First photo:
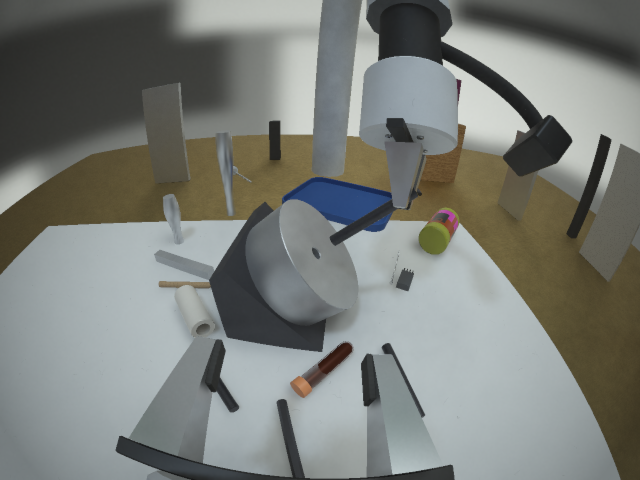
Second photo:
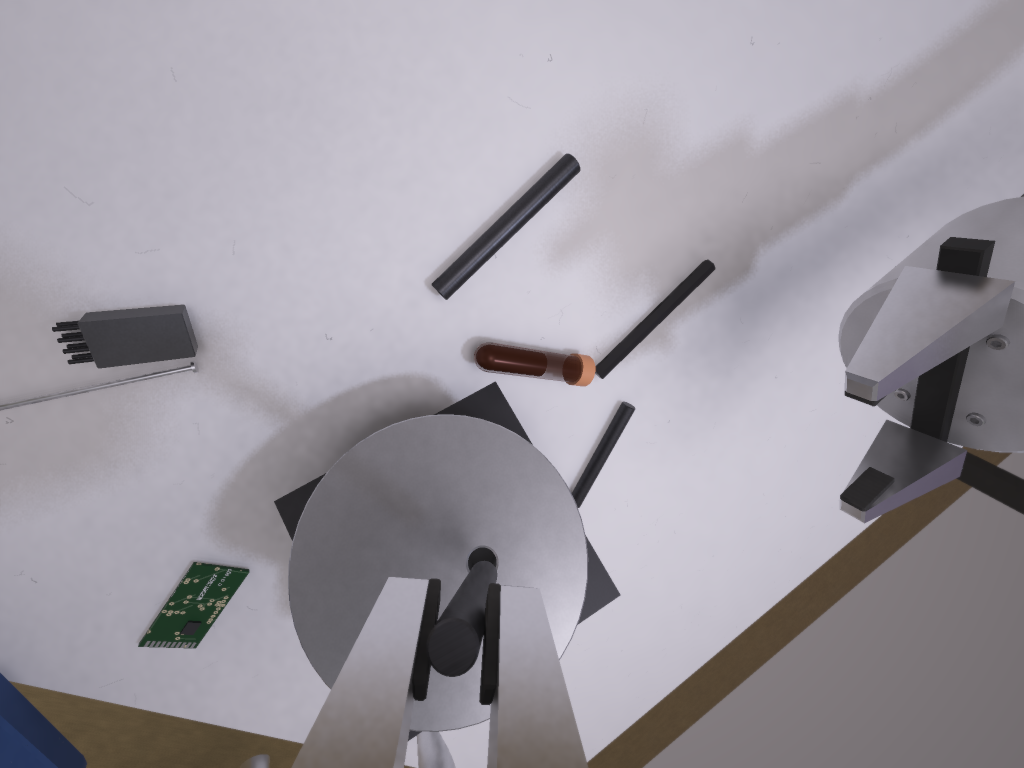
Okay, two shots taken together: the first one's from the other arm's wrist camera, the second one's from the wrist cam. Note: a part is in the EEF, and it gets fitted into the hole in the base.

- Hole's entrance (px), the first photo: (316, 253)
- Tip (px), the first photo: (332, 241)
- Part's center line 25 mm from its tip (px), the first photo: (360, 224)
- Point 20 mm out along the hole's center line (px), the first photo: (336, 240)
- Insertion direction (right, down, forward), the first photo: [-0.77, 0.49, 0.41]
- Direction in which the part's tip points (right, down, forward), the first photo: [-0.81, 0.49, 0.33]
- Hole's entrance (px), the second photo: (482, 562)
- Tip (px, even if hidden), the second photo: (483, 575)
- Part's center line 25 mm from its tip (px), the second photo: (477, 590)
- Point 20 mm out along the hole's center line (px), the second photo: (483, 571)
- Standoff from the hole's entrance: 16.9 mm
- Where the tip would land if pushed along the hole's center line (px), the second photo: (482, 567)
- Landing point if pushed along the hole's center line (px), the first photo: (315, 251)
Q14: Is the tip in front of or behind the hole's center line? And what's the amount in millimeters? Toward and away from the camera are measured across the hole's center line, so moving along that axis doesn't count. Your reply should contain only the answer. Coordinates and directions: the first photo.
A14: 0.1 mm in front
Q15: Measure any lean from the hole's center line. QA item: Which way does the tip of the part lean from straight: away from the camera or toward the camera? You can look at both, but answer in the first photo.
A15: The tip leans 5° toward the camera.
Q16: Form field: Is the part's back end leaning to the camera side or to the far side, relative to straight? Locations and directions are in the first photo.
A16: The back end leans 5° to the far side.
